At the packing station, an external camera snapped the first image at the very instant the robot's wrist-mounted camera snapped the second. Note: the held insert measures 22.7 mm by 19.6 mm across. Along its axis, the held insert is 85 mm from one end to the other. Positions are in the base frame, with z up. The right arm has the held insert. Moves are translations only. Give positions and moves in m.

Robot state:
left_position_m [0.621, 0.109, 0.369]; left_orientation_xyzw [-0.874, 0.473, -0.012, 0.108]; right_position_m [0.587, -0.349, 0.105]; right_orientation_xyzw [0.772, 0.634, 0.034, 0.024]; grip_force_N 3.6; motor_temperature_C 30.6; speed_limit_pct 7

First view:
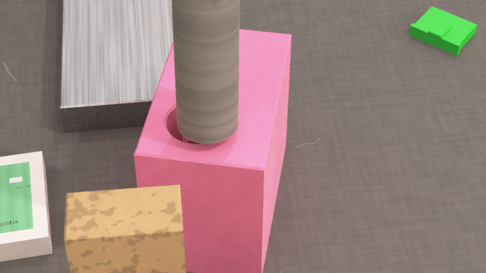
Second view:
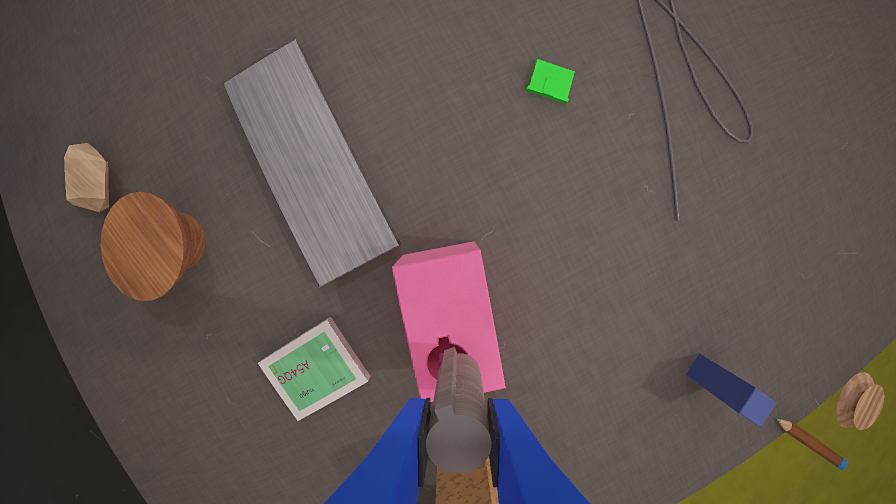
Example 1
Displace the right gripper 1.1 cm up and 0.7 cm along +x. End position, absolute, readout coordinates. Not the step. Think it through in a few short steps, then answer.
Now at [0.587, -0.349, 0.105]
Move by [0.007, 0.000, 0.011]
x: 0.587 + 0.007 = 0.594
y: -0.349 + 0.000 = -0.349
z: 0.105 + 0.011 = 0.116
Answer: [0.594, -0.349, 0.116]
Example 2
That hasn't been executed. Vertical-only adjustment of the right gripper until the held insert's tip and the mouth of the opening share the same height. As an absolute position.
[0.587, -0.349, 0.102]
